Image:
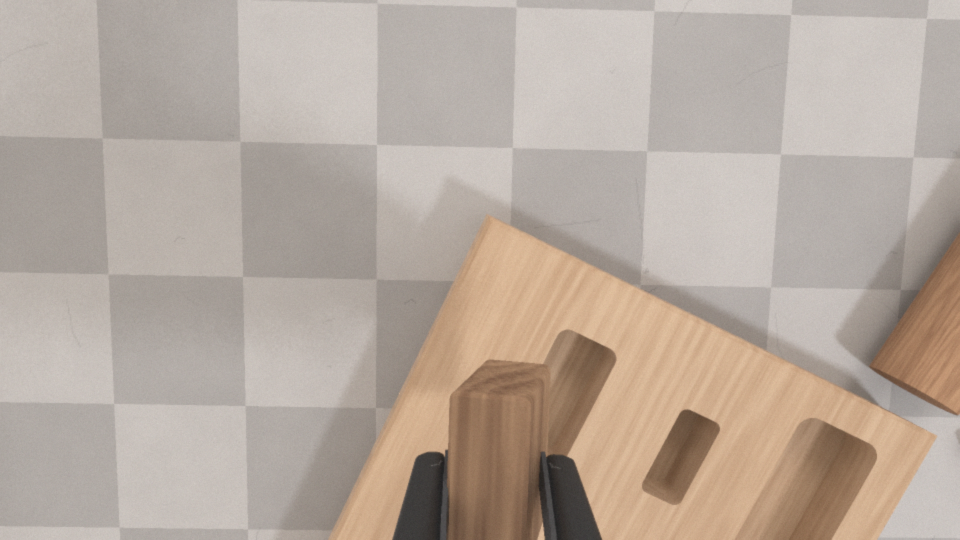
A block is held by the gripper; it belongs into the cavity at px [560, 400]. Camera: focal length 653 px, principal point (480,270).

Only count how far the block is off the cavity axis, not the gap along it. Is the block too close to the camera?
Yes.

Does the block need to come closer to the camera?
No.

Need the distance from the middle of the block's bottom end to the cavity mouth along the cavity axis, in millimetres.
39.3

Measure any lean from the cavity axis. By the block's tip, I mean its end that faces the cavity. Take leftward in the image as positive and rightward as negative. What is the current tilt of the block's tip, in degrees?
-13°

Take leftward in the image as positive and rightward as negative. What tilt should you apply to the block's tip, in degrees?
13°

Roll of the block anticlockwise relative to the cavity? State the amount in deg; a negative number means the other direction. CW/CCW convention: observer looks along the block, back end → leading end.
24

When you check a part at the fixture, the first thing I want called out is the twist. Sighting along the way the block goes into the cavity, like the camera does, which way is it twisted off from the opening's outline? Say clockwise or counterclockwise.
counterclockwise

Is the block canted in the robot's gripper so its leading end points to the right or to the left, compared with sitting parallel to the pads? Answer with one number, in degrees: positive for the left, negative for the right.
-15

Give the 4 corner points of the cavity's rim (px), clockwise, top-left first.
(562,325), (620,353), (558,473), (500,446)

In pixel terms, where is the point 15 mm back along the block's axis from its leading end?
(501,463)

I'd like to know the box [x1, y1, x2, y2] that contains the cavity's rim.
[500, 325, 620, 473]

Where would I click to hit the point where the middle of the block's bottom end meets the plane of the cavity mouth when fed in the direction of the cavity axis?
(505,388)

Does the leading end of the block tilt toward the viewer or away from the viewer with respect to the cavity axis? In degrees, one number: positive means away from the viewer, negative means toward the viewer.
6

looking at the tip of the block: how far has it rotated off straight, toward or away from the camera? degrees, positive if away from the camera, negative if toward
+6°

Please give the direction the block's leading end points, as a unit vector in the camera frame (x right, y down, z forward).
[0.24, -0.08, 0.97]

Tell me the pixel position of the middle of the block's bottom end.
(514,439)
